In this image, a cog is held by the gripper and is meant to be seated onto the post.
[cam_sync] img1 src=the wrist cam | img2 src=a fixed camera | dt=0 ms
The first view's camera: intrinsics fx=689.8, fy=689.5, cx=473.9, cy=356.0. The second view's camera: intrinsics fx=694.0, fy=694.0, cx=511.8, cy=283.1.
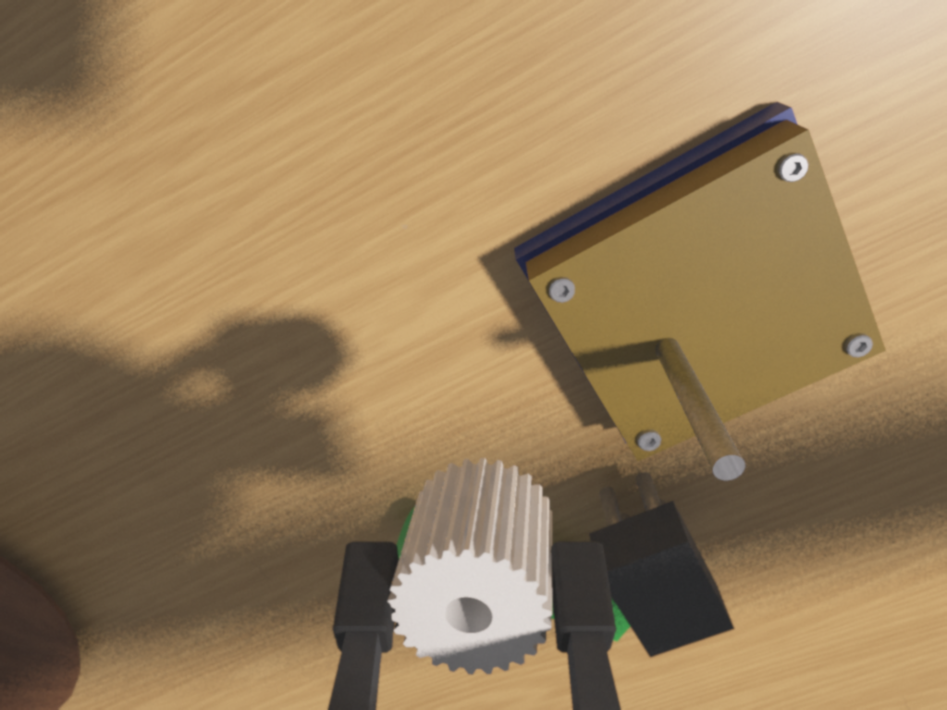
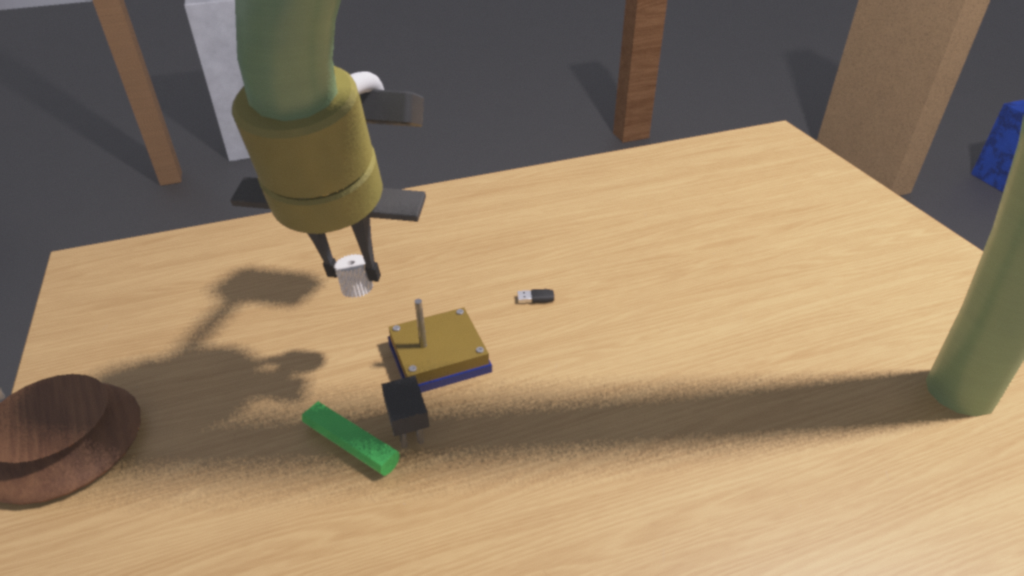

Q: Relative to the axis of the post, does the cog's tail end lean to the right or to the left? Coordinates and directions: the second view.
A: left

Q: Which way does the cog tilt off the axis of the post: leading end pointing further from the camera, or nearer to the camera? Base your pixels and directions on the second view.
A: nearer

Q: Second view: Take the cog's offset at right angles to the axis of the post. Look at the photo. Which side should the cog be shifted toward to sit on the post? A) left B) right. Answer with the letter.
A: B

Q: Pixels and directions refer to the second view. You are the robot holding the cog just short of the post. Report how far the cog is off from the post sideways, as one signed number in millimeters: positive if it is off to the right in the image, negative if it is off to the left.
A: -42.7 mm

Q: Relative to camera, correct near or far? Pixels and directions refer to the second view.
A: Near

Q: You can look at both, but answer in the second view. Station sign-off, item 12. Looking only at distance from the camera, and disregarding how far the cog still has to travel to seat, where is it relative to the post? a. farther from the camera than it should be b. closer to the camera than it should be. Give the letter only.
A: a
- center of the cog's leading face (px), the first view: (483, 515)
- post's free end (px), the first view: (729, 467)
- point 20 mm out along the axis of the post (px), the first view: (770, 547)
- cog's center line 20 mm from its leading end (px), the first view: (470, 600)
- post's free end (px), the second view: (418, 301)
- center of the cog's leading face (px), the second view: (357, 288)
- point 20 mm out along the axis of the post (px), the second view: (415, 280)
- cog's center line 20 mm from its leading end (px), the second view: (351, 266)
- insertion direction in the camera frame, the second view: [0.00, 0.78, 0.62]
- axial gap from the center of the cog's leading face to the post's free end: 0.0090 m
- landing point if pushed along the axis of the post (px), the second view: (359, 298)
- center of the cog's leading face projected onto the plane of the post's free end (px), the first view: (483, 482)

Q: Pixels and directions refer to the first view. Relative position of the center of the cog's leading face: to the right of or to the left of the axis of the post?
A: left

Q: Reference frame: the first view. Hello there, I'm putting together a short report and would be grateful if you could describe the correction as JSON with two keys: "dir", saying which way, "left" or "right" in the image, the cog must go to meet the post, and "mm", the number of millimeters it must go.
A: {"dir": "right", "mm": 43.8}
